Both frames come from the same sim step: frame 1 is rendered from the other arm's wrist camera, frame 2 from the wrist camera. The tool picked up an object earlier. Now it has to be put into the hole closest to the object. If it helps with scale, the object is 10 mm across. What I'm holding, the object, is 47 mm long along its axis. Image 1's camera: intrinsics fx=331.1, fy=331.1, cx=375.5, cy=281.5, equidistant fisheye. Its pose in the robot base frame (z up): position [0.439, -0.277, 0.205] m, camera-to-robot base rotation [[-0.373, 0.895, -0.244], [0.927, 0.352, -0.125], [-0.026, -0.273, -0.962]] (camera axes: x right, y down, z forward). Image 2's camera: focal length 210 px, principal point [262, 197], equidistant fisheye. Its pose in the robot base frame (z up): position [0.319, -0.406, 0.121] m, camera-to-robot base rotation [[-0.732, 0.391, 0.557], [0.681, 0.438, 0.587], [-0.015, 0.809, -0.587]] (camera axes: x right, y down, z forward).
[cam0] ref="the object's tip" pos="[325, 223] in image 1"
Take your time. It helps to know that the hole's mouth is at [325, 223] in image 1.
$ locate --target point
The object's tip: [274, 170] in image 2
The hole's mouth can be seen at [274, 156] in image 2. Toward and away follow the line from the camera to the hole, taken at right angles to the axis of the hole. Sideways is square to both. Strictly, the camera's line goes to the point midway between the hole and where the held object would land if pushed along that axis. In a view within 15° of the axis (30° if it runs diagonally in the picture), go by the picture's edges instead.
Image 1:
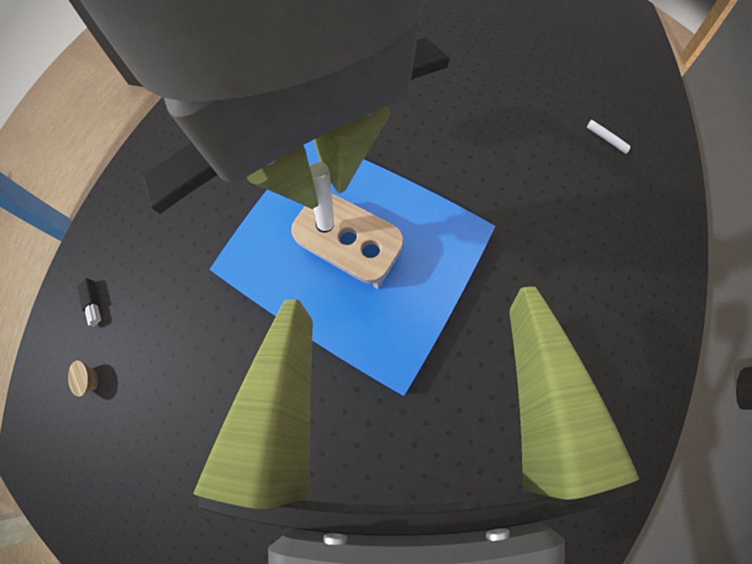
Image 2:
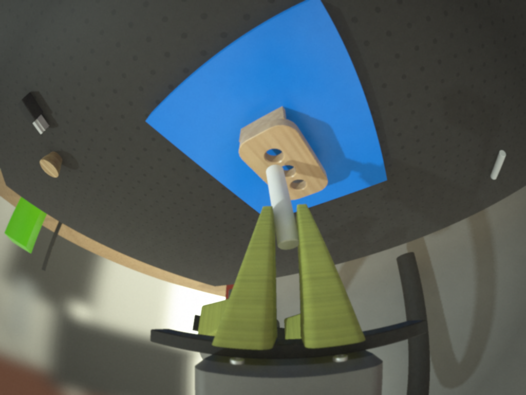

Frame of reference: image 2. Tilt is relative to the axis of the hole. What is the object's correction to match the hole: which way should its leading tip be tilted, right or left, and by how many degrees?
Right, 7 degrees
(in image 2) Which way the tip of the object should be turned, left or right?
It should be turned to the right.
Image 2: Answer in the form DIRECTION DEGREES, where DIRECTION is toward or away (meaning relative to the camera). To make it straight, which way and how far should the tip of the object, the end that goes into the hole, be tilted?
toward 3
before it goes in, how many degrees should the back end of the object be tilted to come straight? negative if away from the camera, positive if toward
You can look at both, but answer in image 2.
-3°
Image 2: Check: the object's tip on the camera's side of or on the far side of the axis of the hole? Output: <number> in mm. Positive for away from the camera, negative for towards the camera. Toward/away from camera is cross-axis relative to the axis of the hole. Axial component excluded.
+4.0
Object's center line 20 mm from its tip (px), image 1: [322, 203]
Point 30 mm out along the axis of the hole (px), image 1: [315, 198]
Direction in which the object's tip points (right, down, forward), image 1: [-0.06, 0.37, 0.93]
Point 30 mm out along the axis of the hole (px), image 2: [275, 198]
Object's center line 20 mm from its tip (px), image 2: [280, 197]
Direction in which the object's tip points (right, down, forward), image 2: [-0.10, -0.77, 0.63]
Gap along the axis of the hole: 7.6 mm
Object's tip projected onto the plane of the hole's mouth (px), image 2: [274, 161]
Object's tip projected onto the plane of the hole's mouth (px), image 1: [328, 229]
